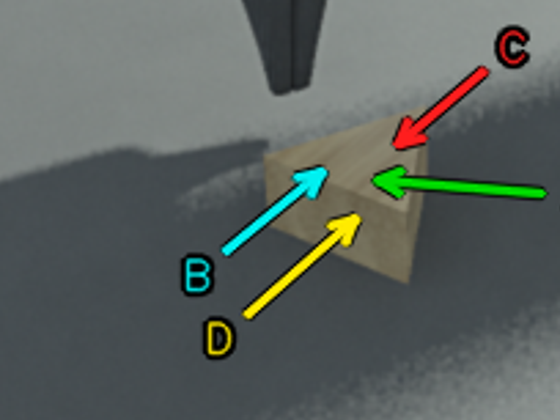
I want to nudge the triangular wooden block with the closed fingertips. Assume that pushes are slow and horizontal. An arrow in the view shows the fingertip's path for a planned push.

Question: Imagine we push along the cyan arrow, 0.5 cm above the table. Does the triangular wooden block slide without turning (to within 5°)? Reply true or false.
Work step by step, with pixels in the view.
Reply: The push goes from [226, 250] to [321, 172].
In the view, it goes mostly right.
The center of mass is at [367, 190]. Projected to the push's height, it's at [367, 209].
The push's line passes above the center of mass.
Pushing right, above the center of mass, turns it clockwise.
Answer: false
